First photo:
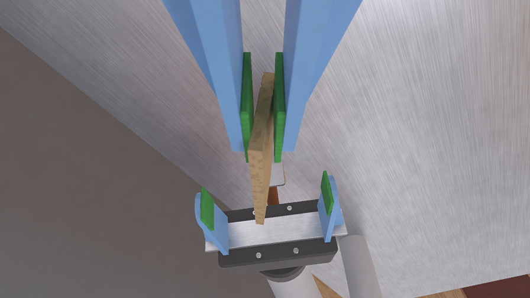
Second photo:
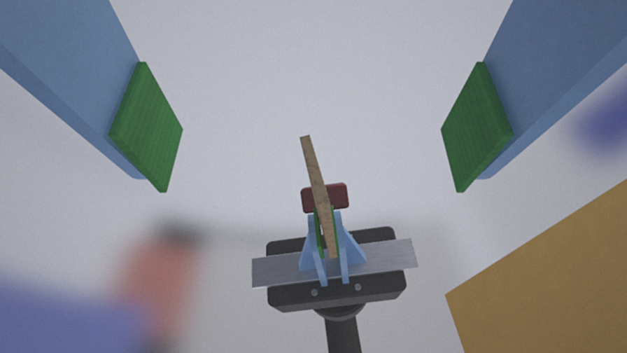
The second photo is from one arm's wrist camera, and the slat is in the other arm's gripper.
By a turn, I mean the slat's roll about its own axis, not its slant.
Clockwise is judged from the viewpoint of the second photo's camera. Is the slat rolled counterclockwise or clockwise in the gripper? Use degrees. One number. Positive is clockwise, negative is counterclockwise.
-8
